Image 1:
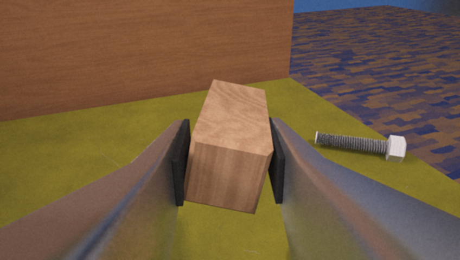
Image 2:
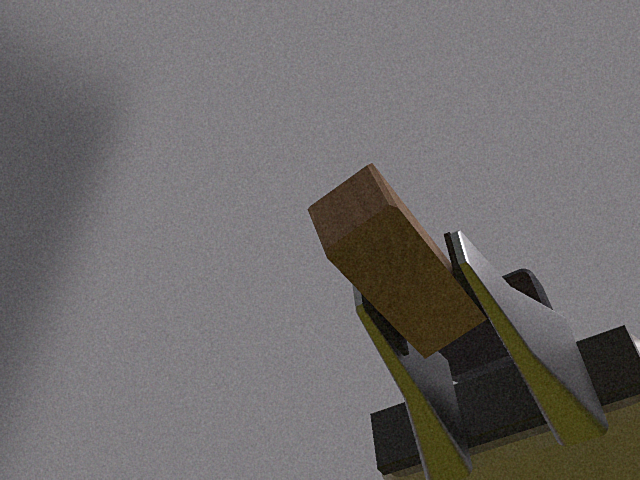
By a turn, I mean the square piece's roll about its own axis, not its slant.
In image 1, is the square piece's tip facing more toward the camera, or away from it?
away
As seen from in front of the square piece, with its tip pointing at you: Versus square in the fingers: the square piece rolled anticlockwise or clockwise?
anticlockwise
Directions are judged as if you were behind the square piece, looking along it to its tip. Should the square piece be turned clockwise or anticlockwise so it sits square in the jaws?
anticlockwise
